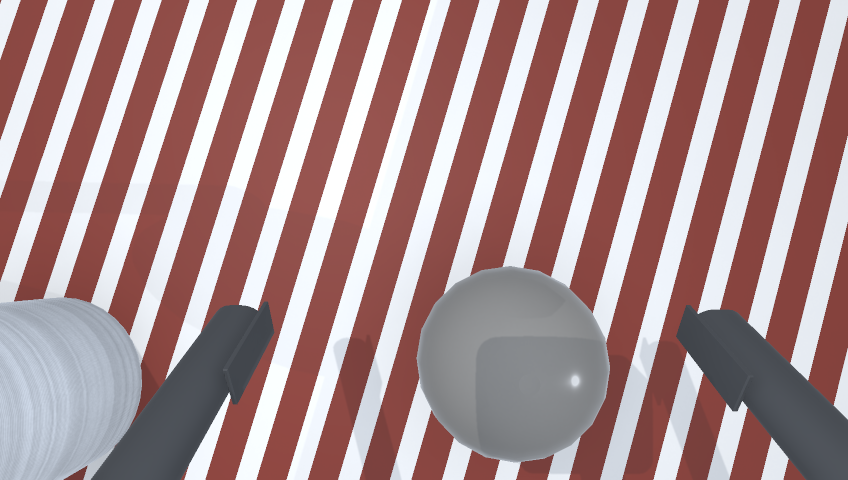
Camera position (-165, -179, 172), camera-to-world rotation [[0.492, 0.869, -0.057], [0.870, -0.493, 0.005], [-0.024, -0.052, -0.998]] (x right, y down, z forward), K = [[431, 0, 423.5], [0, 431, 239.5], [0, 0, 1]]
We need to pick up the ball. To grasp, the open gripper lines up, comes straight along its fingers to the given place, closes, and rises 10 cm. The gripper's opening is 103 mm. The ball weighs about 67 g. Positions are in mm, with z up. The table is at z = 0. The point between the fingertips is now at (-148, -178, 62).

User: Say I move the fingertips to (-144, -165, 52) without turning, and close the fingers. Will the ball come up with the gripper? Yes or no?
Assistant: No

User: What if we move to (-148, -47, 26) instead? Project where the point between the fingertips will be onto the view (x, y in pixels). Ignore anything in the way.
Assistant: (800, 113)

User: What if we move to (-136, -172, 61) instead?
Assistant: (516, 350)

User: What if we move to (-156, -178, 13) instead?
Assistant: (450, 282)

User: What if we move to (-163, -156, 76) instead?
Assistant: (529, 219)

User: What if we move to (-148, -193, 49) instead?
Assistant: (421, 340)

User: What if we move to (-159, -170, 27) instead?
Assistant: (465, 264)

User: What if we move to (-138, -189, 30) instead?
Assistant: (449, 352)

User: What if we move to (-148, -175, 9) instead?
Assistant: (467, 296)
